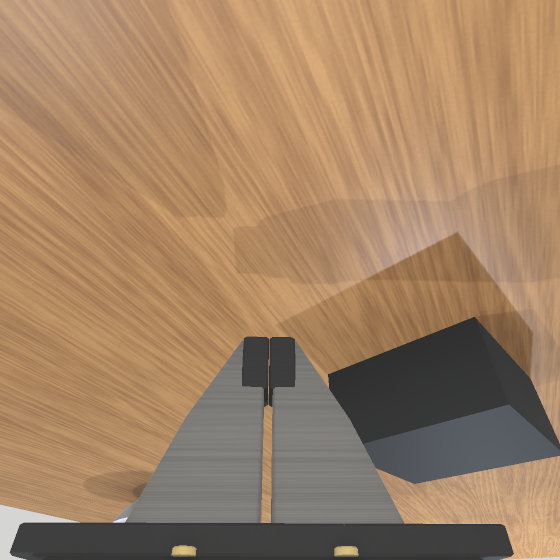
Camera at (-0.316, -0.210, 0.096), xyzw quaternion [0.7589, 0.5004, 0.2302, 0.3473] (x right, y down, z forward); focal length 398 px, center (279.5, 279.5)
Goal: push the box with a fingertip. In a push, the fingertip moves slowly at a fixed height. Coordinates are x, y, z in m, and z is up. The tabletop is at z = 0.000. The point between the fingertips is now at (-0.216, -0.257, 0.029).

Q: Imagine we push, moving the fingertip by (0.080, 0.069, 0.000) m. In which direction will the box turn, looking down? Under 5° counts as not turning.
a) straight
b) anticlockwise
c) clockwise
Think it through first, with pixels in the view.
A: The push goes from (269, 347) to (501, 407).
In the view, it goes mostly right.
The center of mass is at (440, 412). Projected to the push's height, it's at (445, 433).
The push's line passes above the center of mass.
Pushing right, above the center of mass, turns it clockwise.
Answer: c
